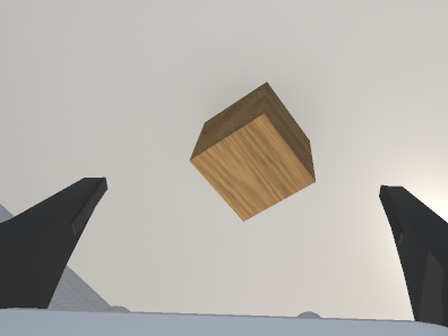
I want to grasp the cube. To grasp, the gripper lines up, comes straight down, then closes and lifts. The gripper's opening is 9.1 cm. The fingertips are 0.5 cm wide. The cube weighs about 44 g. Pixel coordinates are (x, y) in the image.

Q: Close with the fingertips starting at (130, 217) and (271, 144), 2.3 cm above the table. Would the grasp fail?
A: Yes.
